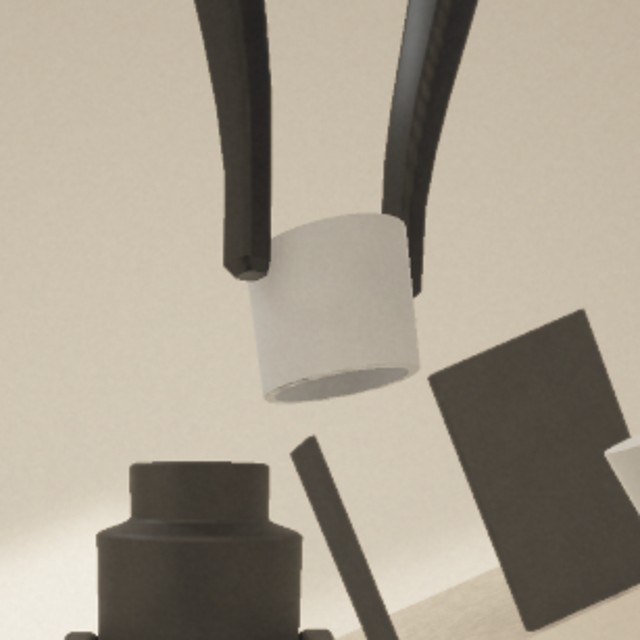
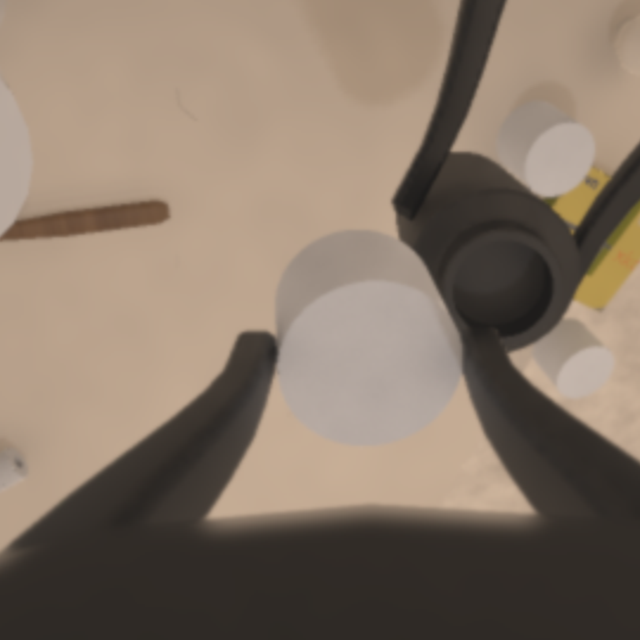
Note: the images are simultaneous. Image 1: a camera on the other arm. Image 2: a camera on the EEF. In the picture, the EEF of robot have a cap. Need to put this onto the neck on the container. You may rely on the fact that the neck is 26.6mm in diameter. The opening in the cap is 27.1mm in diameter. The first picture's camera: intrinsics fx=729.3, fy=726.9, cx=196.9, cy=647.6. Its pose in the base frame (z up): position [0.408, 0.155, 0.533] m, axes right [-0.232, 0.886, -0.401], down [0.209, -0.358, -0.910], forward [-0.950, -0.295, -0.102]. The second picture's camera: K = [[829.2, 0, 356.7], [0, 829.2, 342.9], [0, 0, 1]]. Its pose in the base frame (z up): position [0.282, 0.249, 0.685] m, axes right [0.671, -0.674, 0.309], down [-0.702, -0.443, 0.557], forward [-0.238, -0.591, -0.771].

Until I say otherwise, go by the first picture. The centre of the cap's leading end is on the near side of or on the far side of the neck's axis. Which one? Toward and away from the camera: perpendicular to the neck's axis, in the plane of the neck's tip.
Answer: far side
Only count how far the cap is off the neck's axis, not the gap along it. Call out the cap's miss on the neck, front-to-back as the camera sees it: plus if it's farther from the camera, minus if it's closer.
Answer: +16.8 mm
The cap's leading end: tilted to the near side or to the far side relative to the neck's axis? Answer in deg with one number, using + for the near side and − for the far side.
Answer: 2
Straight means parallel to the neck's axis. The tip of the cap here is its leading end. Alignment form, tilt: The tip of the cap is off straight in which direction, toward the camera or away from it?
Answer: The tip is off straight by 2° toward the camera.
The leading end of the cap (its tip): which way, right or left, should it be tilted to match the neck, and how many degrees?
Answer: Left, 9°
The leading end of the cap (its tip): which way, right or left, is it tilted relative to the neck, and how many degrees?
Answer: Right, 9°
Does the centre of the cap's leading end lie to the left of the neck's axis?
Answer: no
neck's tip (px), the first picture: (199, 464)
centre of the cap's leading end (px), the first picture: (340, 385)
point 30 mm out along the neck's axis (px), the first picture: (201, 294)
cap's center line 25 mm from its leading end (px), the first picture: (324, 256)
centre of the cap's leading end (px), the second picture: (354, 305)
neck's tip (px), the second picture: (502, 290)
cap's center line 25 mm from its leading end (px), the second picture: (370, 364)
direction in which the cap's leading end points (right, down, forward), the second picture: [-0.11, -0.44, 0.89]
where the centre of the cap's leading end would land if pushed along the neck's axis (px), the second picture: (355, 283)
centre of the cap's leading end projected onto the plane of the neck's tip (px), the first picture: (336, 468)
